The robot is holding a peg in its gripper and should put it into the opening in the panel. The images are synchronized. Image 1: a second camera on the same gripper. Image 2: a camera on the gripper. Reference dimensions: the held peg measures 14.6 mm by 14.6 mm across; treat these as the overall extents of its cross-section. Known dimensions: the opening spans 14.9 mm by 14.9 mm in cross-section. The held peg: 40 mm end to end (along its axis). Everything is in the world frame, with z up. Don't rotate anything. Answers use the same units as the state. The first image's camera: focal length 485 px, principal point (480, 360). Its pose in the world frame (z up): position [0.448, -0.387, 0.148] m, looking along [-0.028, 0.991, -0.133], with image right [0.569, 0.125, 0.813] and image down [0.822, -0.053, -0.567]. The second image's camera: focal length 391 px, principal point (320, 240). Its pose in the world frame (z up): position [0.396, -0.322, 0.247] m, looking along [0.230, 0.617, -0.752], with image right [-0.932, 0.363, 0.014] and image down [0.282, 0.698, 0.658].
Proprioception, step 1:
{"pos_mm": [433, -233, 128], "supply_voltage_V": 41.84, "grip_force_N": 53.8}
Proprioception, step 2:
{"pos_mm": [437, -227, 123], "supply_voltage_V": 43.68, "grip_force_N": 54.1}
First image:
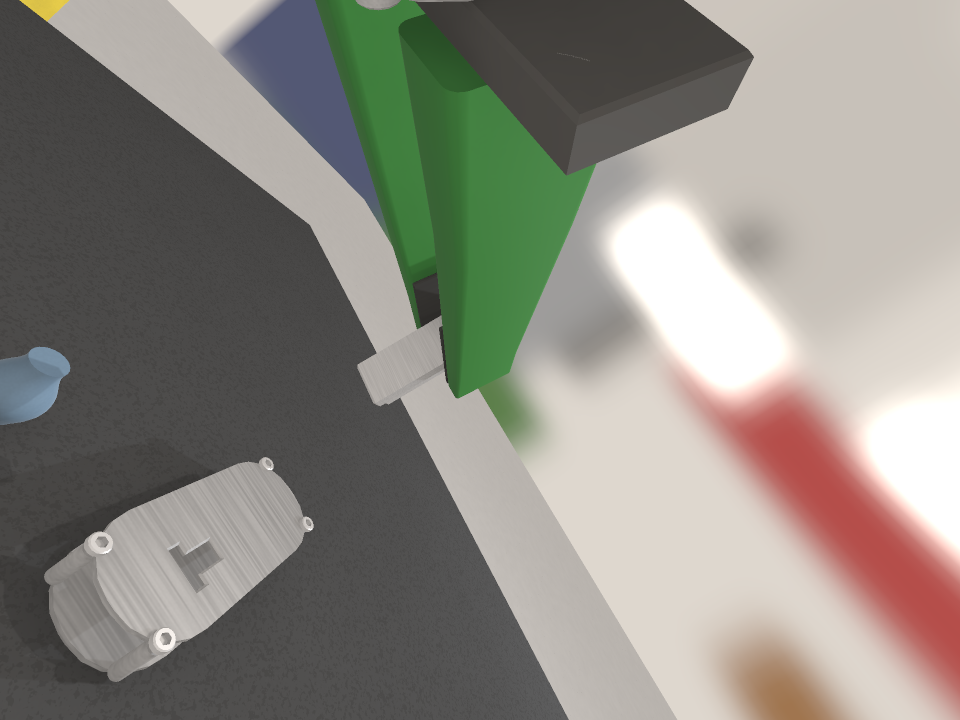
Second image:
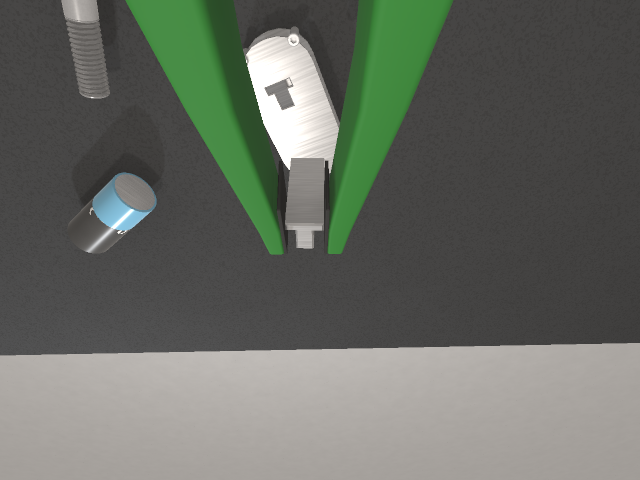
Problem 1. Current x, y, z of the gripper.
[437, -227, 123]
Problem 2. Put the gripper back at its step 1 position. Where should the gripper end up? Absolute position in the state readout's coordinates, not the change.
[433, -233, 128]
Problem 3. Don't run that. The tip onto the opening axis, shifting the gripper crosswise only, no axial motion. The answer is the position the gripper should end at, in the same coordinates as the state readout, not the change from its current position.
[450, -237, 123]
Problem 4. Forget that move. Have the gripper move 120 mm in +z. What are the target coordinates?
[437, -227, 243]
